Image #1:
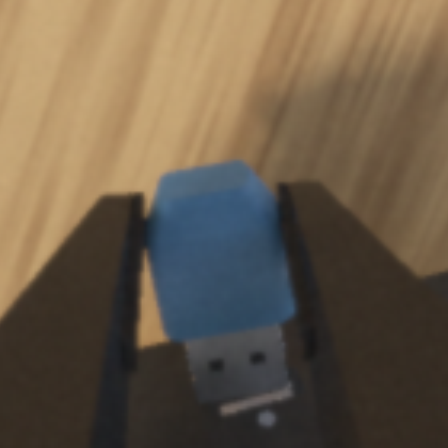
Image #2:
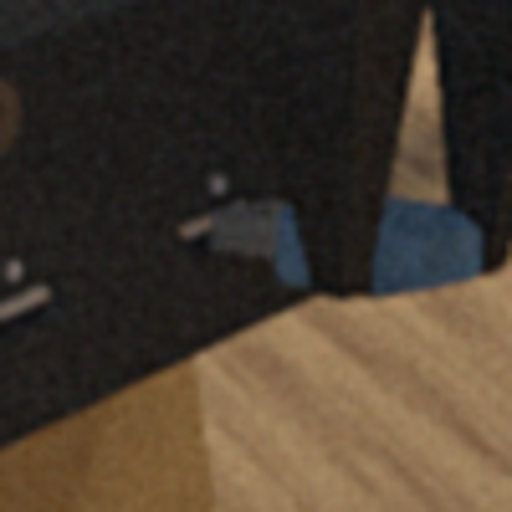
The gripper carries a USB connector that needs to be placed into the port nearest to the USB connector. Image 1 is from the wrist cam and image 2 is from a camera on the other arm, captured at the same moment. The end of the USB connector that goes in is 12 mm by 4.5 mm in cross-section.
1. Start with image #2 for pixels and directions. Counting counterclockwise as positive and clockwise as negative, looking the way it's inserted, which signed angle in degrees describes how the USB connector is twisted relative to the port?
-12.5°
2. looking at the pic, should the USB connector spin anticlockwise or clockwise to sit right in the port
anticlockwise
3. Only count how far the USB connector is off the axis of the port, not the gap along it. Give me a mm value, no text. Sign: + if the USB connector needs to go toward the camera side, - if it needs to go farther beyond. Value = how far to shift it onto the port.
1.3
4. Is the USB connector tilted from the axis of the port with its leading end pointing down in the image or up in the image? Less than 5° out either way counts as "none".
none
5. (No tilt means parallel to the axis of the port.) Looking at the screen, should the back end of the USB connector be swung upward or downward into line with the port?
downward
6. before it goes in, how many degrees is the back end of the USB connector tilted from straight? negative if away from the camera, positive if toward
-4.5°
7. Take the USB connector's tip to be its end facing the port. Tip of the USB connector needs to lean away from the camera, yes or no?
Yes
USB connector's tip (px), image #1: x=242, y=384
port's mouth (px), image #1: x=254, y=391
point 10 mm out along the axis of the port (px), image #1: x=249, y=327
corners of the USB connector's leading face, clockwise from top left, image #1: x=197, y=379, x=286, y=363, x=289, y=389, x=197, y=405
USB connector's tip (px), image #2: x=241, y=223
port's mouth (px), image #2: x=222, y=227
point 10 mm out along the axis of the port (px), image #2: x=282, y=240
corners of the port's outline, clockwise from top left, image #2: x=179, y=223, x=257, y=190, x=262, y=230, x=185, y=265
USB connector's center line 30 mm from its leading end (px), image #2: x=445, y=256
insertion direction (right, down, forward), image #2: [-0.82, -0.16, 0.56]
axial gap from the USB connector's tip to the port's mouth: 1.7 mm
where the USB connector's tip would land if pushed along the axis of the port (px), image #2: x=231, y=221
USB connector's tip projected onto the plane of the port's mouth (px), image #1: x=243, y=395
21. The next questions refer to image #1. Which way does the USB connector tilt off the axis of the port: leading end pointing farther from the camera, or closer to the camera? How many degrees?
farther, 1.5°
